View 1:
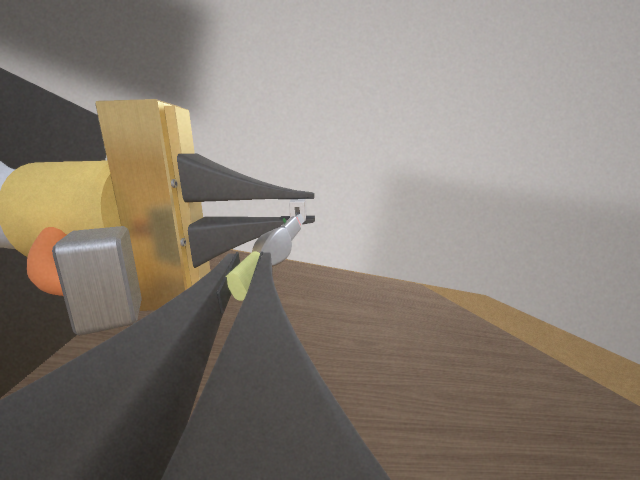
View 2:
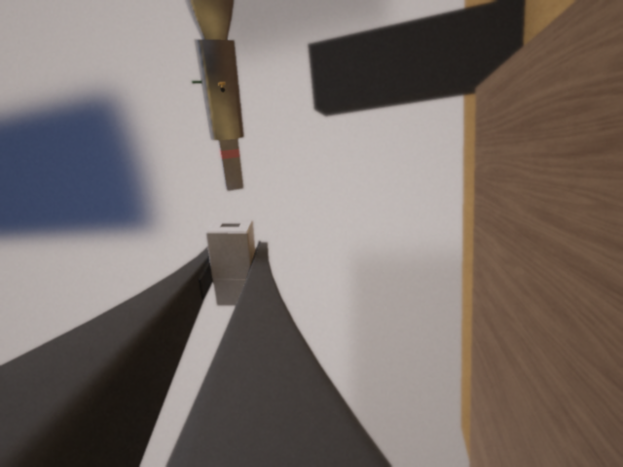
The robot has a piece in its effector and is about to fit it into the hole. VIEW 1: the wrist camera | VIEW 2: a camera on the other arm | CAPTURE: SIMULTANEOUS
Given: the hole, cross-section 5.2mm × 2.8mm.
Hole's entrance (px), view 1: [297, 211]
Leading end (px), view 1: [300, 217]
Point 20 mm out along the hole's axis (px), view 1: [294, 219]
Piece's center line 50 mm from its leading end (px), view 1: [274, 246]
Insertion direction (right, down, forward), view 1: [-0.01, -0.28, 0.96]
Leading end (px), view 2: [234, 188]
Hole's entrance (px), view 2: [230, 225]
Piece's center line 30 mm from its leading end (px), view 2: [217, 58]
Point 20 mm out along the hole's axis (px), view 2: [221, 149]
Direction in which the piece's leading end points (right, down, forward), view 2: [-0.02, 0.83, 0.55]
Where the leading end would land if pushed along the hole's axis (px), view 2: [238, 221]
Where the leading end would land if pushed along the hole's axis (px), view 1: [301, 214]
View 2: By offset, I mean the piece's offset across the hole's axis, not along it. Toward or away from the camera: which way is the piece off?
Away from the camera
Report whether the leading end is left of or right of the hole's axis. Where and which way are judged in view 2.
Right
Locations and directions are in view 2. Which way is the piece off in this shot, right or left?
It's off to the right.
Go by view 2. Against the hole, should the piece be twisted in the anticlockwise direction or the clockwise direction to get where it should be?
clockwise
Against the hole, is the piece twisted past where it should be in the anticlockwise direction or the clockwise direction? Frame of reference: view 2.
anticlockwise
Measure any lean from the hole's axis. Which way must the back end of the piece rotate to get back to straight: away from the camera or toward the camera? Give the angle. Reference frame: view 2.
Away from the camera, 9°
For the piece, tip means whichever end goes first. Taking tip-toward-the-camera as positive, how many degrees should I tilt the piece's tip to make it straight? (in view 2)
9 degrees
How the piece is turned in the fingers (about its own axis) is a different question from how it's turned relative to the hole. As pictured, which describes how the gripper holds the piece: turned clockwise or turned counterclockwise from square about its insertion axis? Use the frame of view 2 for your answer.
It's held turned counterclockwise from square.
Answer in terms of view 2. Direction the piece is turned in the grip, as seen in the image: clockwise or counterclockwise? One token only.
counterclockwise
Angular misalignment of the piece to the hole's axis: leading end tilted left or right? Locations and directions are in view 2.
Right
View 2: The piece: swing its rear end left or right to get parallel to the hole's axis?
Right
